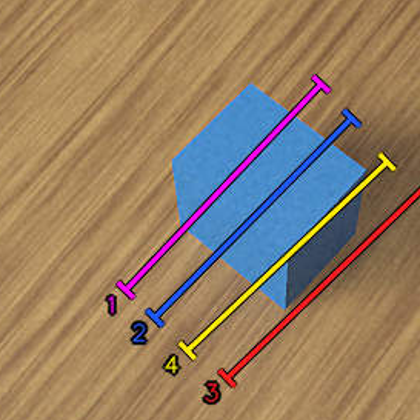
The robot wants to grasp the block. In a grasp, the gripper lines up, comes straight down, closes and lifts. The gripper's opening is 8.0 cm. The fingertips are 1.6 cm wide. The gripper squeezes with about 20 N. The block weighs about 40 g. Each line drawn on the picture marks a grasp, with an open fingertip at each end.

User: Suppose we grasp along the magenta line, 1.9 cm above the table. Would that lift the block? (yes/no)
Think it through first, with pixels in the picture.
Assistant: Open fingertips: (125, 290) and (321, 84)
Way in: clear.
The fingers overlap it by 2.0 cm from their tips.
Width at the pads: 3.0 cm
Once gripped, the pads press on it head-on.
Weight: about 40 g
Center of mass: (268, 199), 1.4 cm horizontally from the middle of where it's gripped
The pads can hold that.
Answer: yes
